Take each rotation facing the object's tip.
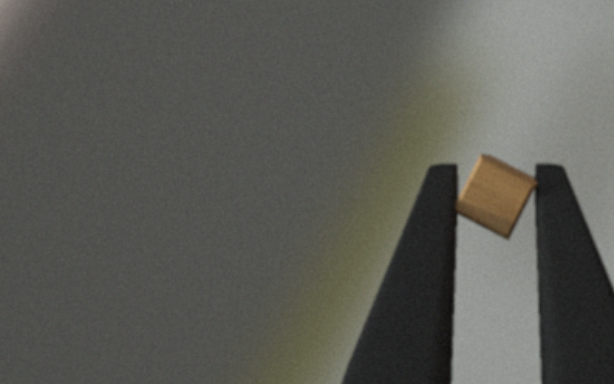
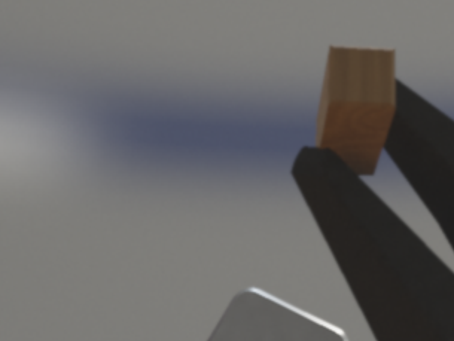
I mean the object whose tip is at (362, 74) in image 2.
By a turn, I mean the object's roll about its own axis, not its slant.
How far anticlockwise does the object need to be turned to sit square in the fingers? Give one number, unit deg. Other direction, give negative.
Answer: -27

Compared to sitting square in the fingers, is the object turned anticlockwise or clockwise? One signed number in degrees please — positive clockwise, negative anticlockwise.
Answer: -27

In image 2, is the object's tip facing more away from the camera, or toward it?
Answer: Toward

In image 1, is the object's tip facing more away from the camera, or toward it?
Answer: Away
